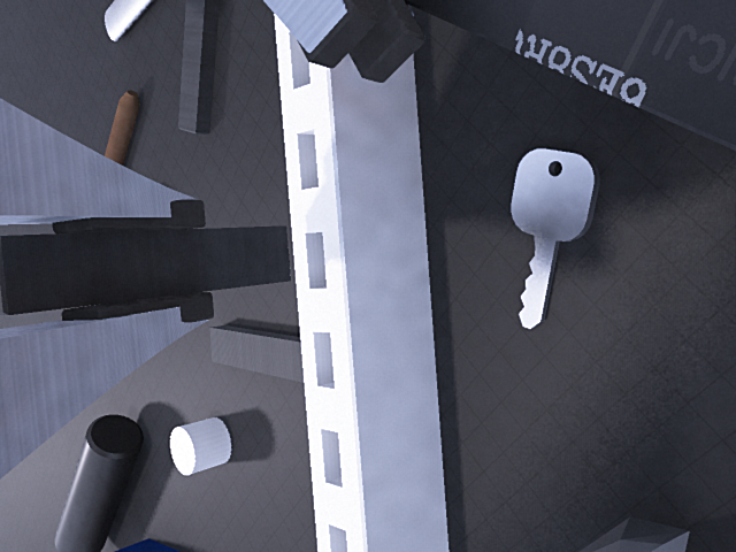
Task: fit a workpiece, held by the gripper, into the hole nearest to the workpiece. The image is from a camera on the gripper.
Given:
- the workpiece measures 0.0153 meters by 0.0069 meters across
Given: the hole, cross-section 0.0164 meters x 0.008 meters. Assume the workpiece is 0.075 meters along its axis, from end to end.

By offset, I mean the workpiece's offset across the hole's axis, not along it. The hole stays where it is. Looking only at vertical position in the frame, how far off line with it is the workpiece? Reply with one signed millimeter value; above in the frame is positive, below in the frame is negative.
+2.7 mm
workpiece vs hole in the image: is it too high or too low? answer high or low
high
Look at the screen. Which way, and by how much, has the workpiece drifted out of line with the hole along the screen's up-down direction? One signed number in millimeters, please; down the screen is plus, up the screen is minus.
-2.7 mm
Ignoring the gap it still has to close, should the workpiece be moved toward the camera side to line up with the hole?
Yes
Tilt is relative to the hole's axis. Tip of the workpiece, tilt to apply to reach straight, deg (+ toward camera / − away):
5.7°
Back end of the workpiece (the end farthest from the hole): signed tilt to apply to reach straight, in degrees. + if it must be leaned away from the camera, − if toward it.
5.7°
